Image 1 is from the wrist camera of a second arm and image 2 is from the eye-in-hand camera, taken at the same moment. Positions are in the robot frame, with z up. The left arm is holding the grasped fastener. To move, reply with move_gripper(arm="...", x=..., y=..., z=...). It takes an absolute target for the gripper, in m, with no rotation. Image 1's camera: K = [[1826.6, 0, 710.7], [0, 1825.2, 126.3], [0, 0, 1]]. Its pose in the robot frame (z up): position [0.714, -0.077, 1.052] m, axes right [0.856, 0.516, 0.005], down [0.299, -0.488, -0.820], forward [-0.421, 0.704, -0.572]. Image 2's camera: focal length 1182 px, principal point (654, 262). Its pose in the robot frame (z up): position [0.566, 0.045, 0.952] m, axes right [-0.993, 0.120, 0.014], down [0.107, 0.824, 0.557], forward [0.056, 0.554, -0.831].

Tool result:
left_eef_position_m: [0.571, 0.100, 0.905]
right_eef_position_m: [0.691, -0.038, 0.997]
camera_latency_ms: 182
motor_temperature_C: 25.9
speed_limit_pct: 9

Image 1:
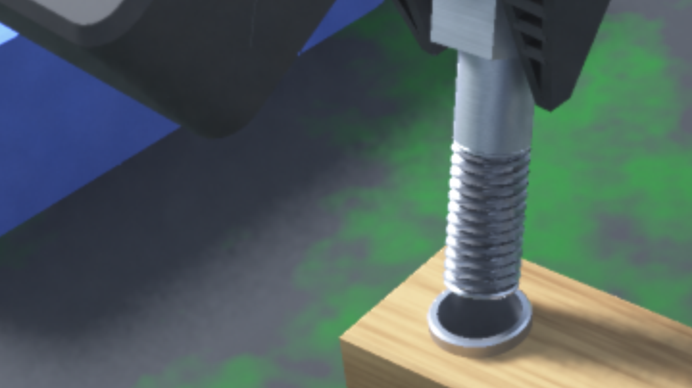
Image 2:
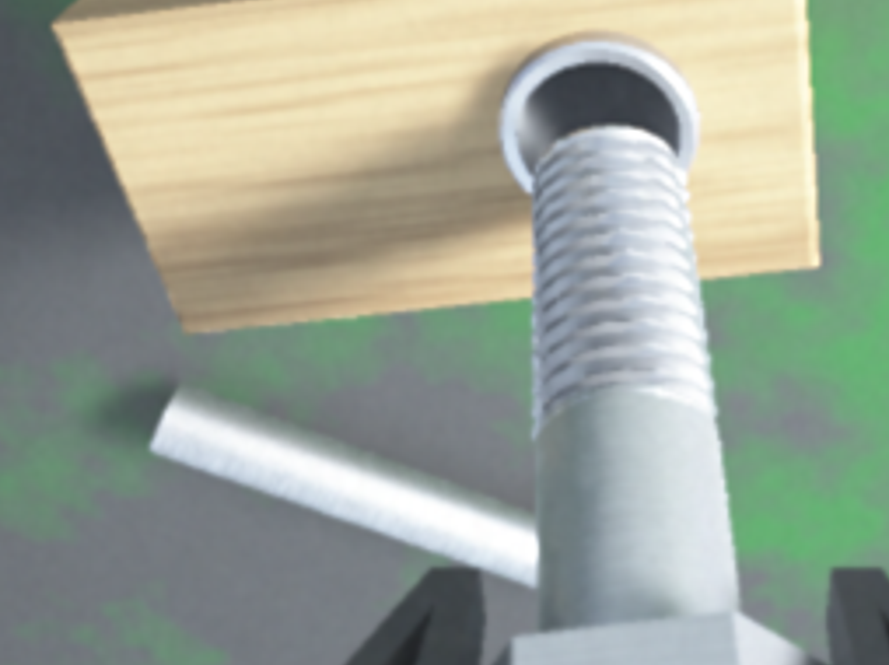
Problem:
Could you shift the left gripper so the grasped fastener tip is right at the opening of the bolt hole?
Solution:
move_gripper(arm="left", x=0.572, y=0.098, z=0.901)

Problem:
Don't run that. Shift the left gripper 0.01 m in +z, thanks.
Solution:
move_gripper(arm="left", x=0.571, y=0.100, z=0.915)
